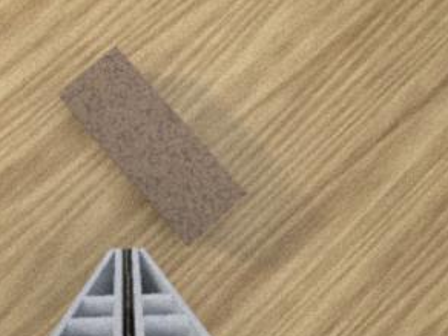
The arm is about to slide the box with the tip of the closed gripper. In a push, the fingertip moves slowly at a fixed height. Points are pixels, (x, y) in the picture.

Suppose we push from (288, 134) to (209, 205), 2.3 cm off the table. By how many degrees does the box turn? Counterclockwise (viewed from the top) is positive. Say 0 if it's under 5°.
-26
